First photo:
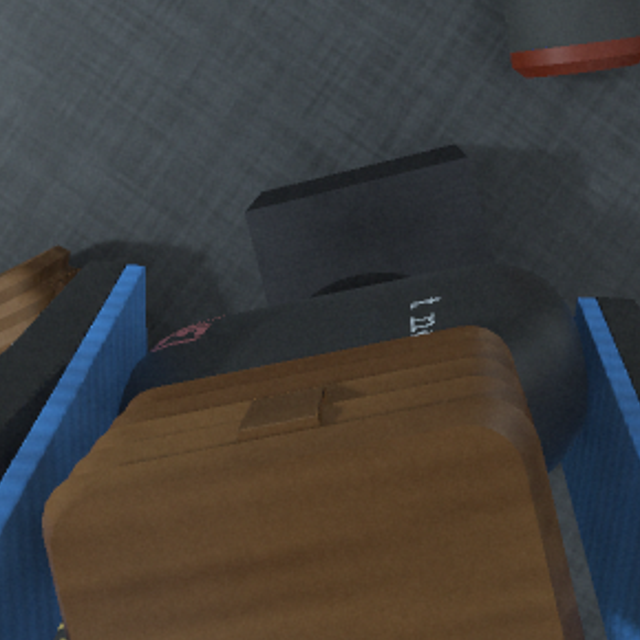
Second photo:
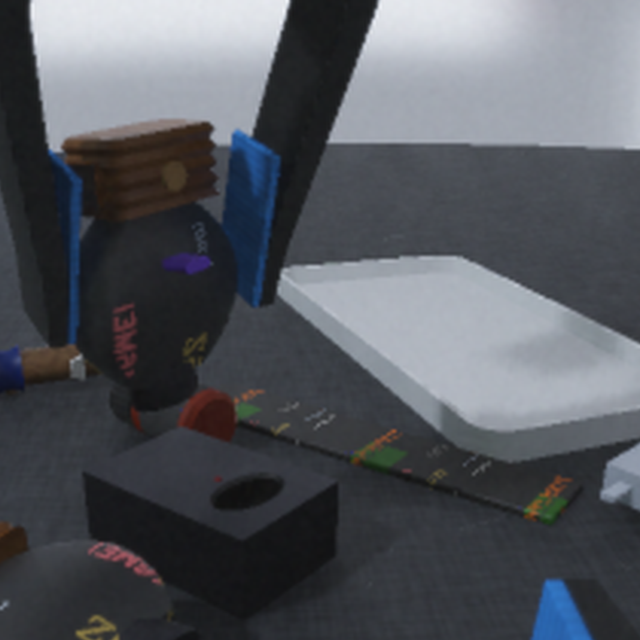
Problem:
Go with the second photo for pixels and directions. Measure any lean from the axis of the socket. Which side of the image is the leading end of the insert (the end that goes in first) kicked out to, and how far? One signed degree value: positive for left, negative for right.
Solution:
-3°
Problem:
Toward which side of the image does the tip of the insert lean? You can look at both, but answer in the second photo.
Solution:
Right
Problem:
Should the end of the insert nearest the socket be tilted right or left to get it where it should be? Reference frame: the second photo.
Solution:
left
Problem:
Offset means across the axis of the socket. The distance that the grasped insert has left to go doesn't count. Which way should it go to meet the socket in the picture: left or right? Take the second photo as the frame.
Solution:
Right
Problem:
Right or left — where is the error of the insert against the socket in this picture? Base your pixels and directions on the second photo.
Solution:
Left
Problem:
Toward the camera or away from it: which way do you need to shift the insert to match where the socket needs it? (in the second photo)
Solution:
Toward
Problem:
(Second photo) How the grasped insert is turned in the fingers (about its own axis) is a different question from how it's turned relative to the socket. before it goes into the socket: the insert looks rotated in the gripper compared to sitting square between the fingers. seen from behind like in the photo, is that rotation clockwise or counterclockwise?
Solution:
counterclockwise
